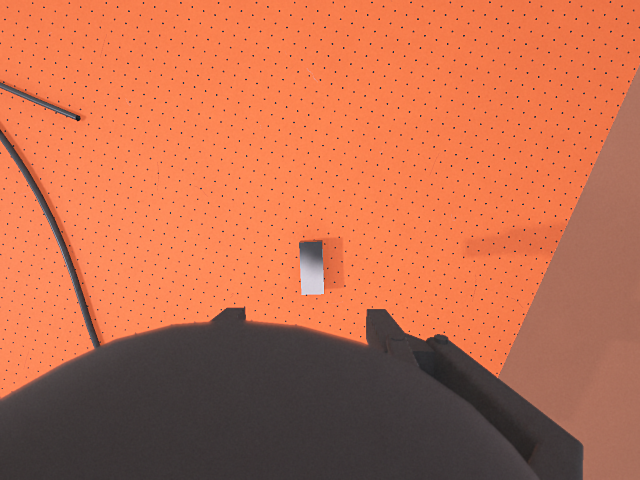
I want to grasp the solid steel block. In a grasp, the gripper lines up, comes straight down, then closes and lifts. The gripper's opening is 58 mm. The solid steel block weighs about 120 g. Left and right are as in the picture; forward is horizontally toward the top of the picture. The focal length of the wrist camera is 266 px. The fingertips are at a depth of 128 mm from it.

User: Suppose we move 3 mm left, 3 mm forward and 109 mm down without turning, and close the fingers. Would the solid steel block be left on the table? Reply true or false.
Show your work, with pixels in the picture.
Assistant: Open fingertips: [279, 269] and [344, 269]
Their height above the table: 20 mm
Way in: clear.
Between the pads: nothing. They close 5 mm short of it.
Answer: true
